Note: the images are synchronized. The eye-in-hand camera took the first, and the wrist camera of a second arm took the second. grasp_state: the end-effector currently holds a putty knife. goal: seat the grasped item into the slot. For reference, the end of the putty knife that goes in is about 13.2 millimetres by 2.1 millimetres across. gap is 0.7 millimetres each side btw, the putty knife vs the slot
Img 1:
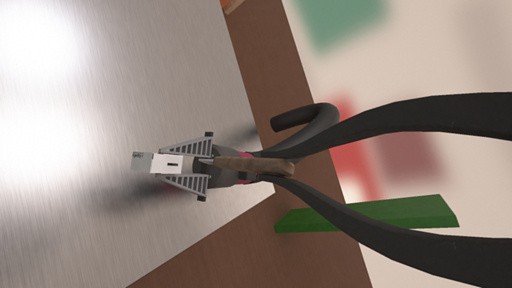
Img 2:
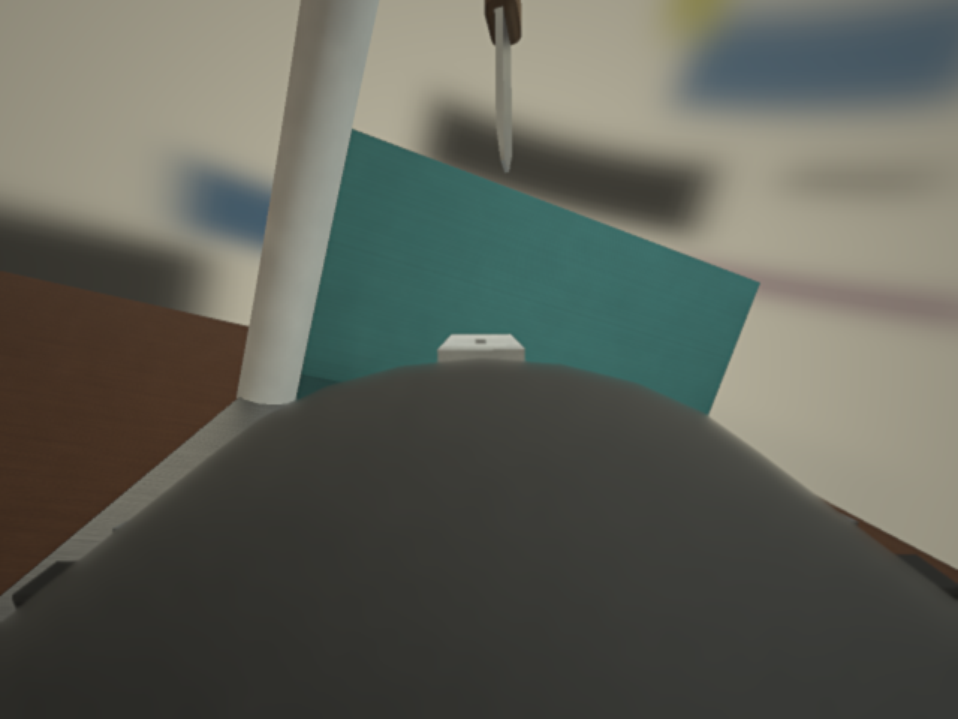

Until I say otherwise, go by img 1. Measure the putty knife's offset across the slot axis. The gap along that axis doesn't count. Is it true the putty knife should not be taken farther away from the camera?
Yes

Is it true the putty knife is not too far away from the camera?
No

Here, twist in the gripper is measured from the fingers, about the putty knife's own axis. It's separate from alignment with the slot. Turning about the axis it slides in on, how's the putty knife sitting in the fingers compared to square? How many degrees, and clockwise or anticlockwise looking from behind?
14.5 degrees clockwise

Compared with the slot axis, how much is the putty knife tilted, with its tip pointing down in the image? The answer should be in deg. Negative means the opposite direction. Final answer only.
0.0

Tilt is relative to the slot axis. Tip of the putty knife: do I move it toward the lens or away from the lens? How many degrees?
Toward the lens, 13.3°

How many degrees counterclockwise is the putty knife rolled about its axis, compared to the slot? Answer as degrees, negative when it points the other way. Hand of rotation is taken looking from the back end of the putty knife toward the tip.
-14.6

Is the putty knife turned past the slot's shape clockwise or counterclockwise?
clockwise

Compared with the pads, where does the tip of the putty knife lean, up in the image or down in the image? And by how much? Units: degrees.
Down, 0.4°
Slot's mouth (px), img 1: [172, 164]
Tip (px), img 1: [201, 161]
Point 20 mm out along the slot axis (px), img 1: [181, 165]
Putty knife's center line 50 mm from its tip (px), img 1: [223, 163]
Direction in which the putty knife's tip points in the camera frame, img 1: [-0.63, 0.03, 0.77]
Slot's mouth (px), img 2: [480, 341]
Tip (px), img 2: [504, 166]
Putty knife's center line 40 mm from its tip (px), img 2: [503, 34]
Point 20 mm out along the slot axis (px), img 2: [479, 276]
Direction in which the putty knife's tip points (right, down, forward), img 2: [0.00, 1.00, -0.08]
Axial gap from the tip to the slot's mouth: 49.8 mm
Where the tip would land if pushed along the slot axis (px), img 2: [505, 342]
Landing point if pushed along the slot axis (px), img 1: [176, 159]

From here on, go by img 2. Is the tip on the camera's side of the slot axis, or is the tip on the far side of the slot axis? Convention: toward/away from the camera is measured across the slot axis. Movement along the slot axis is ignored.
Camera's side

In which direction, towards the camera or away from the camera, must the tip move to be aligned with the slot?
Away
